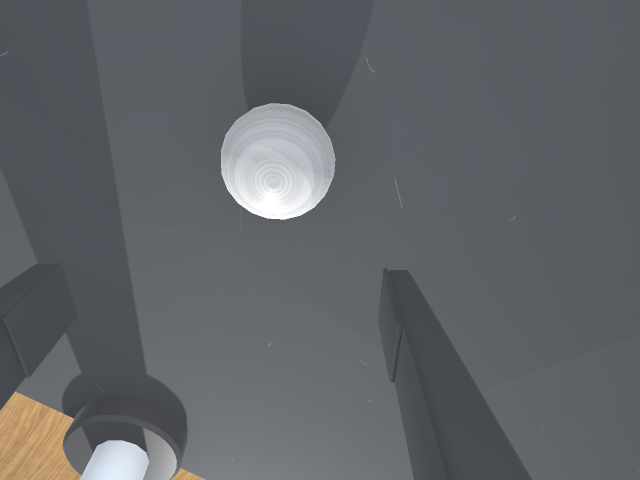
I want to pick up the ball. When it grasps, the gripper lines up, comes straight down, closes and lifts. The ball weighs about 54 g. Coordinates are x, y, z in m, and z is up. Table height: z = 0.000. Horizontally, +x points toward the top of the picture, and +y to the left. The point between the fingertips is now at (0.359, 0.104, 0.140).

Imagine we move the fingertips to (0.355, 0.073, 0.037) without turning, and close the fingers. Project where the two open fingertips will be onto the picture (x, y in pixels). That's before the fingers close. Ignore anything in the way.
(250, 171) and (416, 174)

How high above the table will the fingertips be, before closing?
0.037 m

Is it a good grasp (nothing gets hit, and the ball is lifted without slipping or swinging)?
No.

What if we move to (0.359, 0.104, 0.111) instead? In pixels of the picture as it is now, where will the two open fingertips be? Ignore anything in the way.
(118, 236) and (368, 241)

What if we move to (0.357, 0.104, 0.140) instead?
(72, 295) and (379, 300)
